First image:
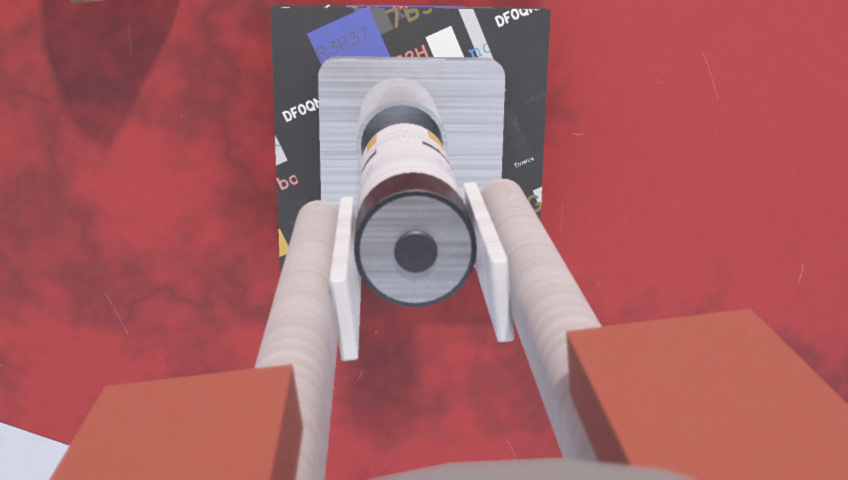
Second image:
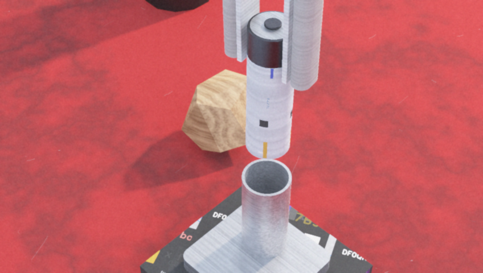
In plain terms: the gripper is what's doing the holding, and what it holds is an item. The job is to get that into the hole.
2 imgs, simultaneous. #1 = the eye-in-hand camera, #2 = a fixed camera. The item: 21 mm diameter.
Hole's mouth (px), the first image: (402, 146)
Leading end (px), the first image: (404, 165)
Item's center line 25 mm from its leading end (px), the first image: (407, 189)
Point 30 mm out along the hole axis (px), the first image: (405, 169)
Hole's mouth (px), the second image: (266, 176)
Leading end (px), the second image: (267, 143)
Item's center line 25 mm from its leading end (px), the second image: (269, 105)
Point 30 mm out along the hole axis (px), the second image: (268, 134)
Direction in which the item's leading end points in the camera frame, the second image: [-0.01, 0.70, 0.71]
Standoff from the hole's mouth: 24.1 mm
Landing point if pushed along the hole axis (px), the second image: (266, 177)
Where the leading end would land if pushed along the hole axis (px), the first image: (402, 147)
